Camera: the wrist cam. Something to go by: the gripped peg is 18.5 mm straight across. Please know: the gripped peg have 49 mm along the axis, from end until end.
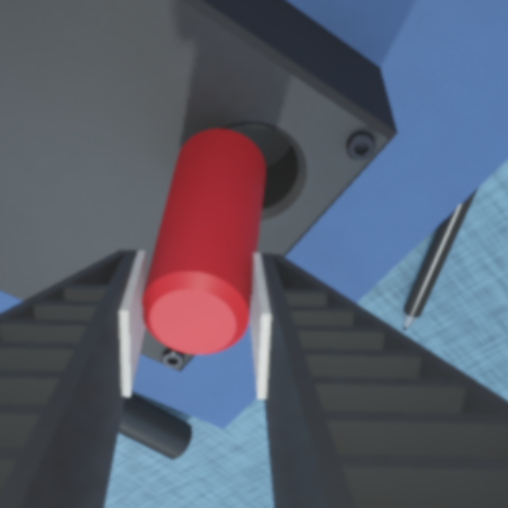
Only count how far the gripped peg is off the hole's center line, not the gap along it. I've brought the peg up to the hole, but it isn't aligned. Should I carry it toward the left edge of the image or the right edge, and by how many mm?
The right edge, 5.7 mm
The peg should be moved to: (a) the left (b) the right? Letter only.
b
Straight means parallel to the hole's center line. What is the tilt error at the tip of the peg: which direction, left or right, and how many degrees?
Right, 5°
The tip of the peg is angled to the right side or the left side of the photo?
It is angled to the right side.
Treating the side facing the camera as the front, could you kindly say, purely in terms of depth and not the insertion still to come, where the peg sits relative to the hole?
In front of it
